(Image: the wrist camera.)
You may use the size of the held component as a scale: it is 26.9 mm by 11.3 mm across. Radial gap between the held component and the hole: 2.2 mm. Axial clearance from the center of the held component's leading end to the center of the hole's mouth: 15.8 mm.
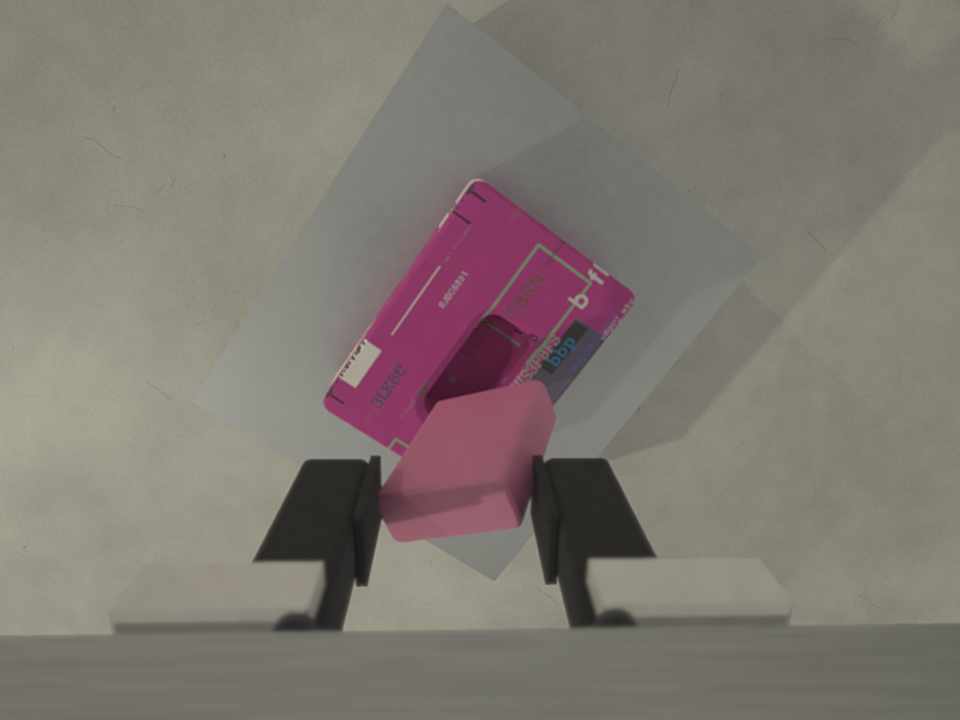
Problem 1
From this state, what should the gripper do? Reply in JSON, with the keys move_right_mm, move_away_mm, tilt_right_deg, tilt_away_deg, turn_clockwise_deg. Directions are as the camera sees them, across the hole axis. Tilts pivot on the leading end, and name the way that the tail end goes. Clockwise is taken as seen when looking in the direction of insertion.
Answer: {"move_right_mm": -2.7, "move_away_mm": -3.0, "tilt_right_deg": 19, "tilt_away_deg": -7, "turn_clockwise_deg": -34}
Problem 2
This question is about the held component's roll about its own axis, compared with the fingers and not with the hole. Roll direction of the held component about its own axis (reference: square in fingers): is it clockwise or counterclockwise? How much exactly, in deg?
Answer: 23° counterclockwise
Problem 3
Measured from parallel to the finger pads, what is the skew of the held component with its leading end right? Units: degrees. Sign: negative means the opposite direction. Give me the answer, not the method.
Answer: +17
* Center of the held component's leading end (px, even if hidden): x=495, y=411
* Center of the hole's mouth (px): x=478, y=378
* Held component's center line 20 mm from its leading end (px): x=470, y=461
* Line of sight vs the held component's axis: 34°
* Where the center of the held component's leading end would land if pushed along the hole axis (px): x=490, y=387
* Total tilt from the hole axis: 21°
